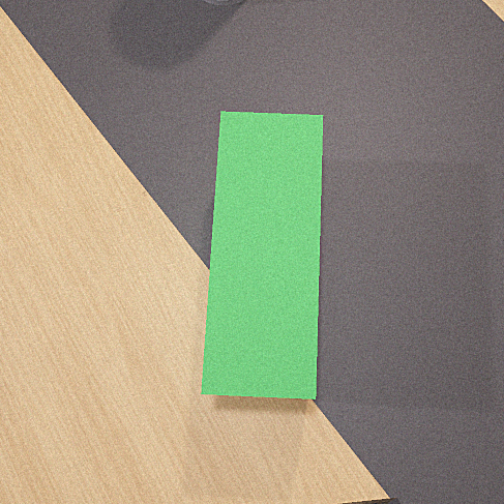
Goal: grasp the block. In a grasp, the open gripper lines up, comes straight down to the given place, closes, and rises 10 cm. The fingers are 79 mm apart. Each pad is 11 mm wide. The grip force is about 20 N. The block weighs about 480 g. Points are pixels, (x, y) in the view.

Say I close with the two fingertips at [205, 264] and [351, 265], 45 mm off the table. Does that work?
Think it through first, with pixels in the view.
Way in: clear.
The fingers overlap it by 21 mm from their tips.
Width at the pads: 54 mm
Once gripped, the pads press on it head-on.
Weight: about 480 g
Center of mass: [267, 260], 5 mm horizontally from the middle of where it's gripped
The pads can hold that.
Answer: Yes.
